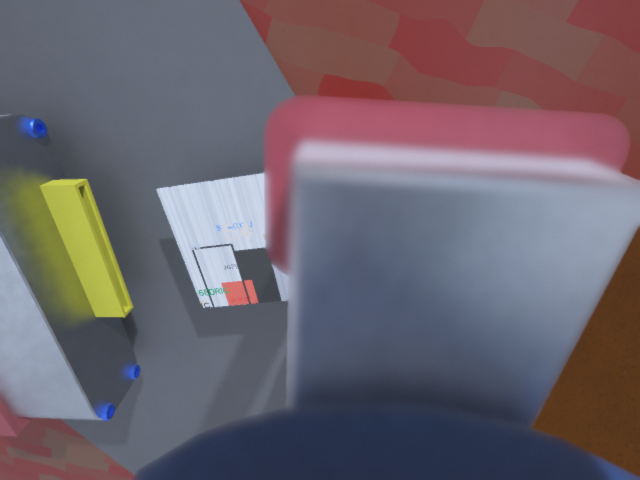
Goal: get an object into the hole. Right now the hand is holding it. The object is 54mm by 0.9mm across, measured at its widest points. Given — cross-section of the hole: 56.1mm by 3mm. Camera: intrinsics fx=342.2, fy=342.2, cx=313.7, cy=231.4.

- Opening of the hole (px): [107, 253]
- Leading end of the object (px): [181, 253]
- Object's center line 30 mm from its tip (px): [253, 245]
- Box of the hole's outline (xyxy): [79, 185, 129, 310]
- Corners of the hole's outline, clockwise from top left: [79, 188], [85, 185], [129, 306], [126, 310]
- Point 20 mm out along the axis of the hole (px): [154, 253]
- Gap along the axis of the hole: 3.1 cm
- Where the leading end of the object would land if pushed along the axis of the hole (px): [108, 253]
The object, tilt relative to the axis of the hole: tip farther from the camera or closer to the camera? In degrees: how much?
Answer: Farther, 4°
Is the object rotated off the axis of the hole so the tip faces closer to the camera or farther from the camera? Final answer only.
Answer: Farther
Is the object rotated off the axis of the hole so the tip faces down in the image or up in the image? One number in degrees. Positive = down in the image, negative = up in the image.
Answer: +6
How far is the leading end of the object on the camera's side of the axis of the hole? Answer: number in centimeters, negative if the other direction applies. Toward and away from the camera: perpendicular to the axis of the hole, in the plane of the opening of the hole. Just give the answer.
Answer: -0.1
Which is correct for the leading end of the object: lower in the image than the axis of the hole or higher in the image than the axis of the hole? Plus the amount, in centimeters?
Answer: 0.0 cm
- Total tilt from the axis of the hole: 7°
